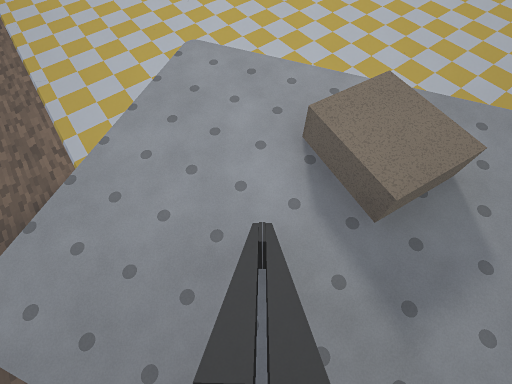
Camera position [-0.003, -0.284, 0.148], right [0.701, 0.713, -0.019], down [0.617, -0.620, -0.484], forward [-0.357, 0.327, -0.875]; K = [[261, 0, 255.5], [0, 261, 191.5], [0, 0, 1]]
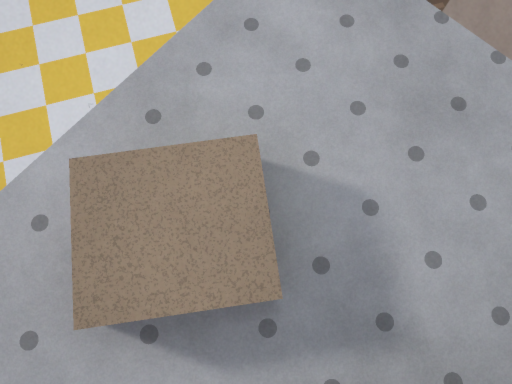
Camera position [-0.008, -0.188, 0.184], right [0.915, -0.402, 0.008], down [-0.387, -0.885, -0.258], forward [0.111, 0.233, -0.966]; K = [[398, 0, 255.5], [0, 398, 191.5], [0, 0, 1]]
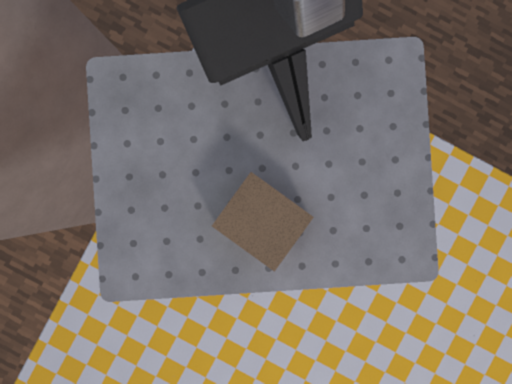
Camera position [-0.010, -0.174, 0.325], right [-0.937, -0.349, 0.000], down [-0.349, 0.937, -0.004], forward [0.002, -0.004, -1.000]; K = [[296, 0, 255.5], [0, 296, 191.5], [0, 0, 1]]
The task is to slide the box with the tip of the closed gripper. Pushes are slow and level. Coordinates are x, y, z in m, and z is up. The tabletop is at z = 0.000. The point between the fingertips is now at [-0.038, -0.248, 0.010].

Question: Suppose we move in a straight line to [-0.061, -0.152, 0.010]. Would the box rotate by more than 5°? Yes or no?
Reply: Yes
